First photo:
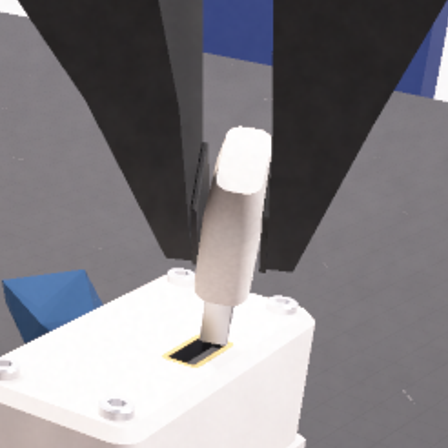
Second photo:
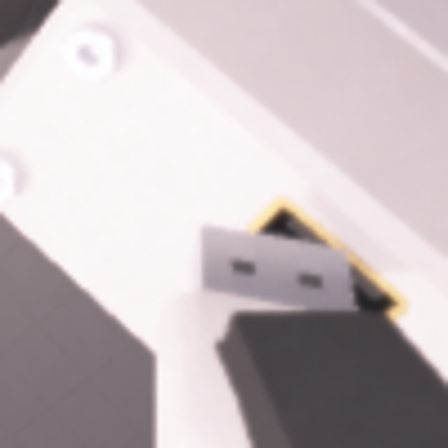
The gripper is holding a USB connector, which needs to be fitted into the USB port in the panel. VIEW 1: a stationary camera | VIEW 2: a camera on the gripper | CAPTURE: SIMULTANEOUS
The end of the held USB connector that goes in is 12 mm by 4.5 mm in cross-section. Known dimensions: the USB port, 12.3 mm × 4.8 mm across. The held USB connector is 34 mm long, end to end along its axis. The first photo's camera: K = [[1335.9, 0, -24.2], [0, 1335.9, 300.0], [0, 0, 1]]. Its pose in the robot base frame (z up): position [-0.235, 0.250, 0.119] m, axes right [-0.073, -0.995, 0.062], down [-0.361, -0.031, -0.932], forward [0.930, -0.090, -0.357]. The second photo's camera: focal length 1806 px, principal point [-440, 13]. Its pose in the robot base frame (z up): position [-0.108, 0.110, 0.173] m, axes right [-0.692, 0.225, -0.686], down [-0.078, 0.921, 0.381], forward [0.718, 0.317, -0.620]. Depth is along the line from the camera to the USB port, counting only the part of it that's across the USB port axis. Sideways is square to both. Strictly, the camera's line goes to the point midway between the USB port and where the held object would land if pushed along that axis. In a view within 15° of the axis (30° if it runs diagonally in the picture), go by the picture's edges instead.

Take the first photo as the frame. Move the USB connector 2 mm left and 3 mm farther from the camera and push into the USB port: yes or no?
No. That move goes the wrong way. Swing the USB connector's rear end 27° farther from the camera, pivoting on its leading end. Twist it 21° clockwise, as seen from its rear end. Shift the USB connector 2 mm left and 3 mm closer to the camera. Then slide it straight in.
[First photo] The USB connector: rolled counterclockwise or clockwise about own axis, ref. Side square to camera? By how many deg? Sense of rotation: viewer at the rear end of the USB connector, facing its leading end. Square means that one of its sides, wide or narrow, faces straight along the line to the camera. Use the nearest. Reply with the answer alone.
2° clockwise
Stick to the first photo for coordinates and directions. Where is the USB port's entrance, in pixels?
[198, 350]
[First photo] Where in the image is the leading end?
[218, 316]
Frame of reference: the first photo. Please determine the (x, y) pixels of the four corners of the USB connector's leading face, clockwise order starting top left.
[210, 287], [238, 292], [226, 346], [198, 341]
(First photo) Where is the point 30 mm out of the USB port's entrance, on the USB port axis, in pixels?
[222, 167]
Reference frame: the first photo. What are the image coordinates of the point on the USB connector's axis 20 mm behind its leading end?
[233, 227]
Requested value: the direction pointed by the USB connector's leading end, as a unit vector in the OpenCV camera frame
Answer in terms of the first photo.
[0.03, 0.67, 0.74]
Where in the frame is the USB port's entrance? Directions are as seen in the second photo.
[325, 267]
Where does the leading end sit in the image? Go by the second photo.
[266, 255]
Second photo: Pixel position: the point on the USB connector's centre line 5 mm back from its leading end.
[270, 290]
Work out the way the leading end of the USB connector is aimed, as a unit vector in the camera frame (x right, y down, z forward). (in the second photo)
[0.27, -0.48, 0.83]
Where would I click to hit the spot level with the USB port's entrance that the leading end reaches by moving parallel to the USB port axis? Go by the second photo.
[291, 229]
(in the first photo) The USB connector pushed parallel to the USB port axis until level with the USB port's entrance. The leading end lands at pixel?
[214, 344]
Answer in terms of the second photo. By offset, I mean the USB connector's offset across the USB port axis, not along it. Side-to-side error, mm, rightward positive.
-4 mm
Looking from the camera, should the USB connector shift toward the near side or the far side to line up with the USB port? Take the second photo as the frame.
Far side
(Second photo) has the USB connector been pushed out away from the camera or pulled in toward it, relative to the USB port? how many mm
pulled in toward the camera, 1 mm
